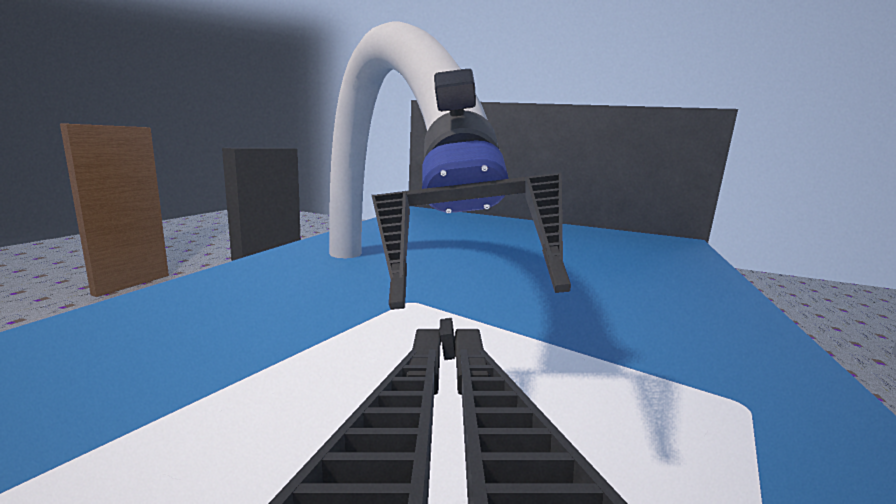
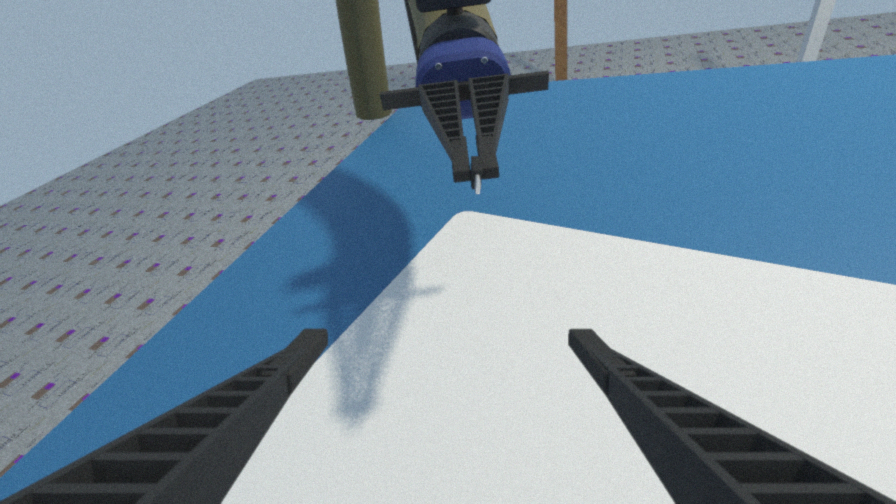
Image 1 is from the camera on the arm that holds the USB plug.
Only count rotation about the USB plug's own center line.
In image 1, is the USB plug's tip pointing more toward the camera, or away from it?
away
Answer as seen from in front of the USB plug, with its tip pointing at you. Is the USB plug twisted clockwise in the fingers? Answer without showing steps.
yes
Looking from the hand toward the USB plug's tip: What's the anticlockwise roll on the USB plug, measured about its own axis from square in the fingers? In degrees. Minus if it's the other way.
+8
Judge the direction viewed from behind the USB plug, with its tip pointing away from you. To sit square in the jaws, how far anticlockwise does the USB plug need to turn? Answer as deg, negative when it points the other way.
-8
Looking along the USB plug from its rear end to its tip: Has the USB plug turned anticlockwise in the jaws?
yes
